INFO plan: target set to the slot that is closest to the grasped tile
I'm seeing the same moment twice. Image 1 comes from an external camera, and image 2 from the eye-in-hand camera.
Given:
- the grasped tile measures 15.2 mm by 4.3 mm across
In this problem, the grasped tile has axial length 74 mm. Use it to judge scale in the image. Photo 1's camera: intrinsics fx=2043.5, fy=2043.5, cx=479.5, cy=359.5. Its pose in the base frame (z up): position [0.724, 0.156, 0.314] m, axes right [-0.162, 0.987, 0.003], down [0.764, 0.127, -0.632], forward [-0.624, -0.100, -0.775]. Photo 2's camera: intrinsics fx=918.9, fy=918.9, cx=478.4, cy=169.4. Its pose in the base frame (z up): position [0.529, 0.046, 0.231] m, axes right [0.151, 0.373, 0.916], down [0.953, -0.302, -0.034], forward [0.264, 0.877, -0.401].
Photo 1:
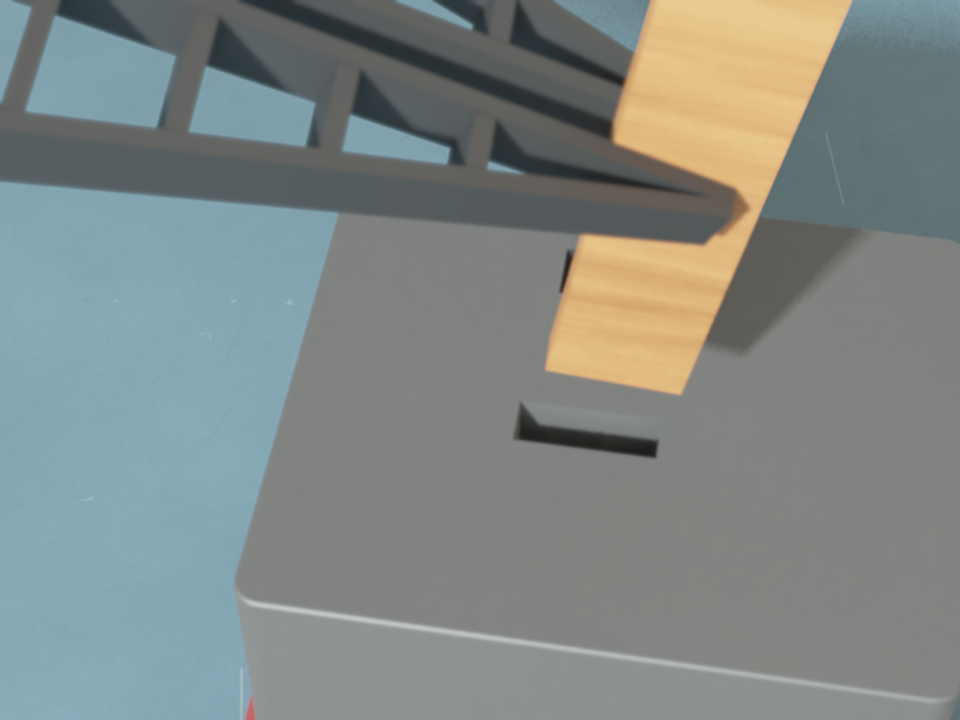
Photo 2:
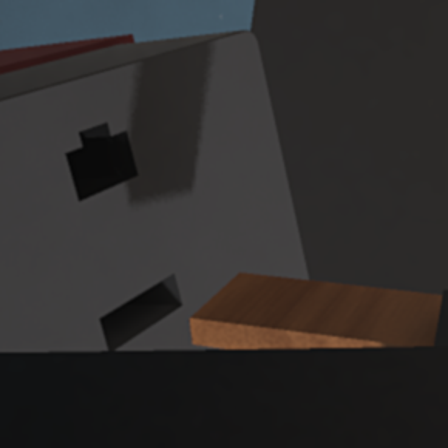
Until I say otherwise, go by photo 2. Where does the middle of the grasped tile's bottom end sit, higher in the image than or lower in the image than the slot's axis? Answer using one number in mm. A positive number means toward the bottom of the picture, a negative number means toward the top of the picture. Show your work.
Tip at [216, 306], slot at [143, 311]
Gap along the axis ≈ 12.2 mm
Pushed straight in, it lands at [154, 304]
Its miss has a component of 7.5 px toward the top of the picture
Scale that way ≈ 6.45 px/mm
Offset = 7.5 / 6.45 = 1.2 mm
=> -1.2
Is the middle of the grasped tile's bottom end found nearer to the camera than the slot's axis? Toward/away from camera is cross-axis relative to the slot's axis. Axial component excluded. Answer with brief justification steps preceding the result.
Photo 2: tip at [216, 306], slot at [143, 311]
Photo 1: tip at [614, 366], slot at [587, 429]
Let g be the gap along the axis, d the offset away from photo 2's camera, and s the offset downward in photo 2
s ≈ -1.2 mm
In photo 2 it looks 10.4 mm out along the axis: 0.73 g + 0.69 d = 10.4
In photo 1 it looks 7.3 mm out along the axis: 0.61 g - 0.41 d - 0.68 s = 7.3
Solving: g = 12.1 mm, d = 2.2 mm
=> No
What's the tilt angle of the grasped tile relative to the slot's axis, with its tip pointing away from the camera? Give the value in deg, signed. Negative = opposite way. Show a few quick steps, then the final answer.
If it were straight, the grasped tile would be seen about 51° from end-on
It's seen about 62° from end-on
Its rear end leans 62 - 51 = 11° further from the camera, so its tip points nearer to the camera
=> -11
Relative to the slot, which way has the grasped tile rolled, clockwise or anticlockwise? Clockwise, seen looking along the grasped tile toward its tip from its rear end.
Anticlockwise
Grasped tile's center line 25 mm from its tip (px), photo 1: [657, 248]
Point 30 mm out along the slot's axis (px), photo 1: [599, 256]
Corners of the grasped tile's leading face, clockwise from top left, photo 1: [550, 337], [683, 361], [680, 395], [545, 370]
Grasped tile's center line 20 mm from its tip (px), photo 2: [338, 321]
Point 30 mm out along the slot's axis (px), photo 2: [304, 317]
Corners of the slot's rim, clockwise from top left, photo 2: [99, 318], [174, 273], [182, 305], [109, 354]
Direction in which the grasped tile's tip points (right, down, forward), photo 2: [-0.97, -0.08, 0.23]
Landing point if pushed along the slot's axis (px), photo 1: [609, 432]
